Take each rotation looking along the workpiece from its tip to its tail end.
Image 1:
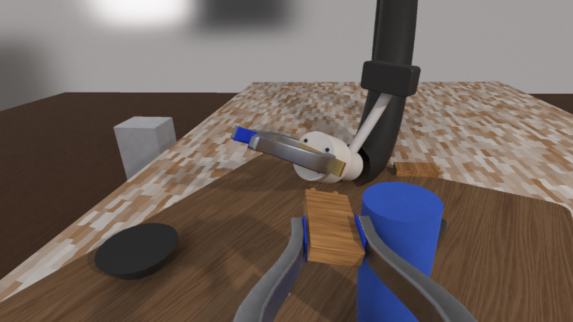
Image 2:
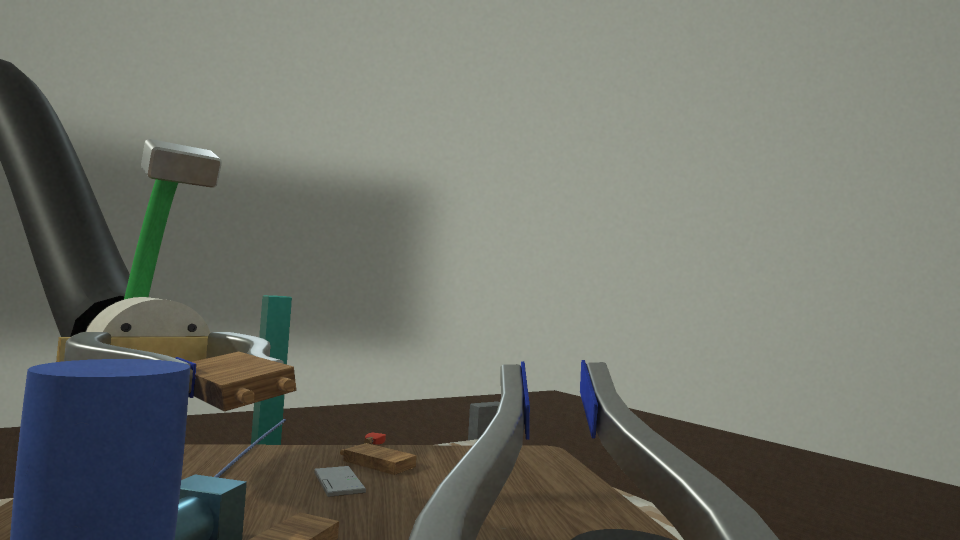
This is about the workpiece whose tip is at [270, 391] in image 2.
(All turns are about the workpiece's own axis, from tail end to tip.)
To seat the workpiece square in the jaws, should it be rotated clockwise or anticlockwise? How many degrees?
Clockwise, 11°
